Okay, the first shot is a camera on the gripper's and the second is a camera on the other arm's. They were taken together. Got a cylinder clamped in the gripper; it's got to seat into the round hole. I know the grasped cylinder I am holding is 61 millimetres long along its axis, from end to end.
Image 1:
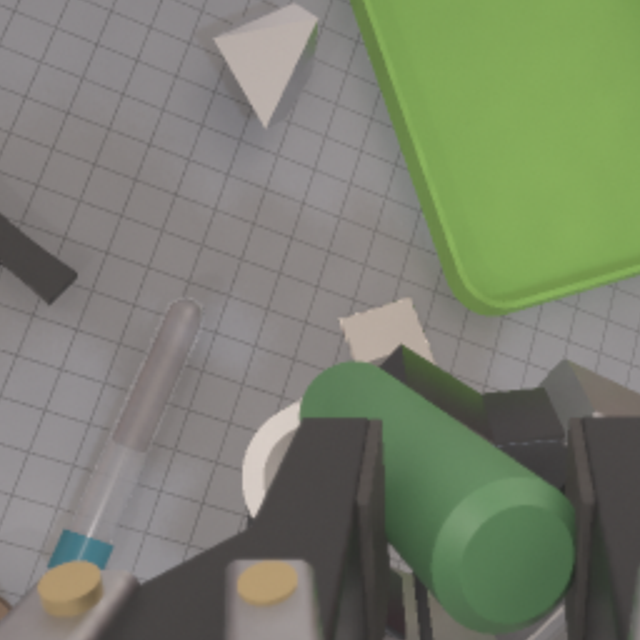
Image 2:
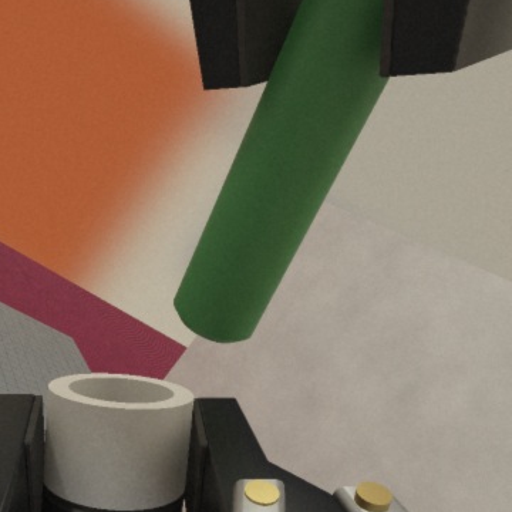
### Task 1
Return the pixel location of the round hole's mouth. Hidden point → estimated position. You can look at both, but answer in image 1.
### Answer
(320, 481)
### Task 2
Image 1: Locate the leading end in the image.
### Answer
(348, 410)
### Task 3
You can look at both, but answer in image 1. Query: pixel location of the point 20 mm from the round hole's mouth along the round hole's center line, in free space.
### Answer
(287, 514)
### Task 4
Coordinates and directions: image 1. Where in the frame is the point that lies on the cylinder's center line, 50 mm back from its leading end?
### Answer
(474, 524)
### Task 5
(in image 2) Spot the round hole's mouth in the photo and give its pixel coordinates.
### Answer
(121, 389)
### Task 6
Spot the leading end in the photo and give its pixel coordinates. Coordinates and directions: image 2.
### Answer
(208, 324)
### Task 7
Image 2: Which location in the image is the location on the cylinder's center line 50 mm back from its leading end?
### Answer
(352, 27)
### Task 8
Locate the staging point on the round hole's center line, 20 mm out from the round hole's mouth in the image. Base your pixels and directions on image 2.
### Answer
(130, 276)
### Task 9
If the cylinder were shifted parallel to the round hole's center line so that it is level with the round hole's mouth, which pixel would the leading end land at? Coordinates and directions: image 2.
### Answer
(202, 390)
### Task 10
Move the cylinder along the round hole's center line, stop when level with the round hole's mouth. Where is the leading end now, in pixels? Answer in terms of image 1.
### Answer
(364, 397)
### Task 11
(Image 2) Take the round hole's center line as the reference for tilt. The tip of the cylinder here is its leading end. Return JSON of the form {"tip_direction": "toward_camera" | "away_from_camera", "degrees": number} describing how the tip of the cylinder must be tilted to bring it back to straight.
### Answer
{"tip_direction": "toward_camera", "degrees": 22}
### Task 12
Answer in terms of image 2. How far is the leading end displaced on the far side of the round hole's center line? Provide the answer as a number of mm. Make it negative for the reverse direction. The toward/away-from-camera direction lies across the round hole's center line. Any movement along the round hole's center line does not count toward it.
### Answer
5.4
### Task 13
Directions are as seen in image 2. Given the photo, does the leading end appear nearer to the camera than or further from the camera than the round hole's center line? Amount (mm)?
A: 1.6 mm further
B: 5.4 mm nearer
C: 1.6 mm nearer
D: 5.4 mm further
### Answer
D
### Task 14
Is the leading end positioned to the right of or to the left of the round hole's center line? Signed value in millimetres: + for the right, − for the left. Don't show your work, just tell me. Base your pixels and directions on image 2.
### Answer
14.6
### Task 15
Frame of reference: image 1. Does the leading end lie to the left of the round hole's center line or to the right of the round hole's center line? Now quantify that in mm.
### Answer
right, 7.3 mm
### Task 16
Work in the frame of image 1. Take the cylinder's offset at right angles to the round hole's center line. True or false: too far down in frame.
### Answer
False
